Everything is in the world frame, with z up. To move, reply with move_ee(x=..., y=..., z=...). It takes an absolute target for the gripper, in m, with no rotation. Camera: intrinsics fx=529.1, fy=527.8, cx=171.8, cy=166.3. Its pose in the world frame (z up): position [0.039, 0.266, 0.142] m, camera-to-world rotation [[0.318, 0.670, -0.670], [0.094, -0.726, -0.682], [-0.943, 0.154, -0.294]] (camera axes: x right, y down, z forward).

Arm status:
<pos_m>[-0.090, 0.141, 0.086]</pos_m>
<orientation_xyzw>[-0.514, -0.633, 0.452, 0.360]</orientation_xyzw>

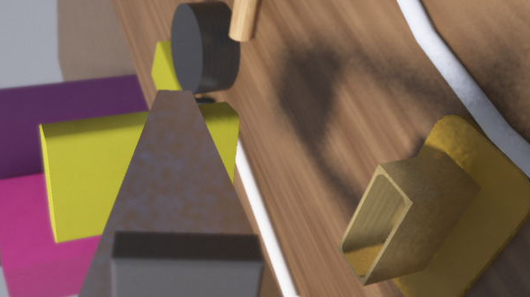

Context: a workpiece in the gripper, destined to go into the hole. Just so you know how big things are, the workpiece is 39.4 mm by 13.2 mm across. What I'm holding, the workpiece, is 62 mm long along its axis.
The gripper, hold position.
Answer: move_ee(x=-0.090, y=0.141, z=0.086)
